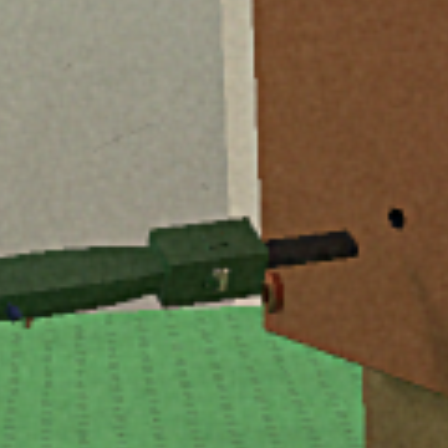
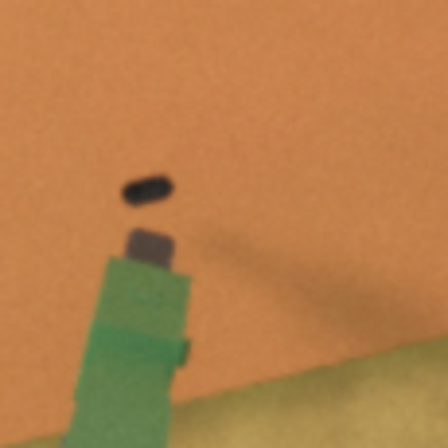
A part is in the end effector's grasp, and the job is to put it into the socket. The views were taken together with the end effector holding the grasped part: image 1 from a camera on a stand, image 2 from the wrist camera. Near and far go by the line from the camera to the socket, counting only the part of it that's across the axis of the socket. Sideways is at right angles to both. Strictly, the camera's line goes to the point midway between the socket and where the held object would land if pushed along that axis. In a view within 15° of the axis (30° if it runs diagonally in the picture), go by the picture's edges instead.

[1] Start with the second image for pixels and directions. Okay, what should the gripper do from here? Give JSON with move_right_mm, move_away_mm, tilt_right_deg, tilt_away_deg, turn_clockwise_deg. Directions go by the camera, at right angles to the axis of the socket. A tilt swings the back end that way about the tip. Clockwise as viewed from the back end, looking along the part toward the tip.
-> {"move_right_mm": -1.6, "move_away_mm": -1.6, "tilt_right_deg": -3, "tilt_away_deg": 0, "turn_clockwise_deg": -32}
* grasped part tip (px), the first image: [352, 243]
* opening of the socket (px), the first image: [396, 218]
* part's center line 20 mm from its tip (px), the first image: [181, 266]
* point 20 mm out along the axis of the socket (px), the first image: [224, 233]
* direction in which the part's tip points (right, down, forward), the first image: [0.92, -0.13, 0.37]
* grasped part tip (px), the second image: [151, 241]
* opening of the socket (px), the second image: [147, 190]
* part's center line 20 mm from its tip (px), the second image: [131, 353]
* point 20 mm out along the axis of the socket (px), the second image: [111, 288]
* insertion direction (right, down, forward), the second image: [0.01, -0.22, 0.98]
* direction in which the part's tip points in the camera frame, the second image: [-0.05, -0.24, 0.97]
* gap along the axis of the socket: 5 mm
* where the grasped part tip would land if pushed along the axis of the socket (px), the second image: [160, 215]
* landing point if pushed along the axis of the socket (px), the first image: [398, 239]
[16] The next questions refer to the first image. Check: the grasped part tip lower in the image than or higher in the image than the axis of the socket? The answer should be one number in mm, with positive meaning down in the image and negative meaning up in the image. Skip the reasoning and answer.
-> 2
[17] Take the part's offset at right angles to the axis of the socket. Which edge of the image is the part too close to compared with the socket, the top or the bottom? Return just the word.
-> bottom
